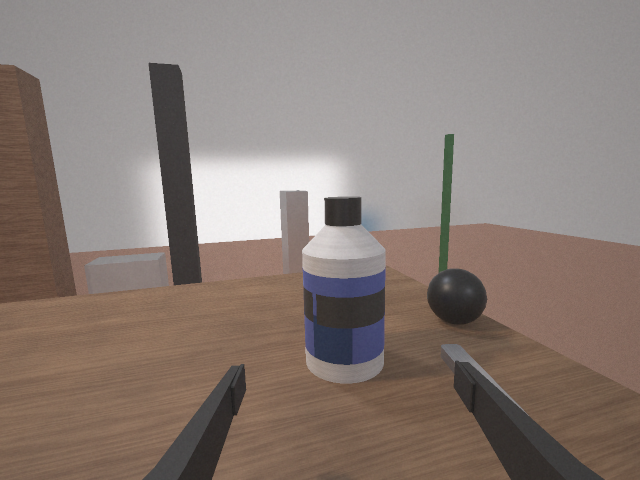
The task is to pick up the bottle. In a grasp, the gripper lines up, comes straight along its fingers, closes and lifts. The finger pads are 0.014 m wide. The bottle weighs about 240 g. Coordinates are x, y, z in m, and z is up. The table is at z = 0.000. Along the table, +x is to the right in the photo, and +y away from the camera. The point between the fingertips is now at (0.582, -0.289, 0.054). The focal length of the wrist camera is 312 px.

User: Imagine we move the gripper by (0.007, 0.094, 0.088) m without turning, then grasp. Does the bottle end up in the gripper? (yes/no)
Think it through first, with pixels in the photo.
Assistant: Open fingertips: (277, 185) and (414, 182)
Their height above the table: 0.143 m
Way in: clear.
Between the pads: nothing. They close 0.003 m to the side of it.
Answer: no

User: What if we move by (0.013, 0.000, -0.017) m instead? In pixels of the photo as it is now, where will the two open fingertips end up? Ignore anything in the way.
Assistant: (275, 408) and (479, 406)

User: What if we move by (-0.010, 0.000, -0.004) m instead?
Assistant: (225, 384) and (432, 382)

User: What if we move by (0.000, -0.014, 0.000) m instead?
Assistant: (238, 396) and (467, 393)

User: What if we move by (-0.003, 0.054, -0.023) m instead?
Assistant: (262, 358) and (412, 356)

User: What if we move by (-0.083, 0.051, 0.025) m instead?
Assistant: (128, 292) and (286, 289)

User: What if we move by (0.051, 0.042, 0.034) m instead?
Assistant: (346, 278) and (515, 274)

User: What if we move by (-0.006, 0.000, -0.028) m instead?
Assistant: (236, 428) and (437, 426)
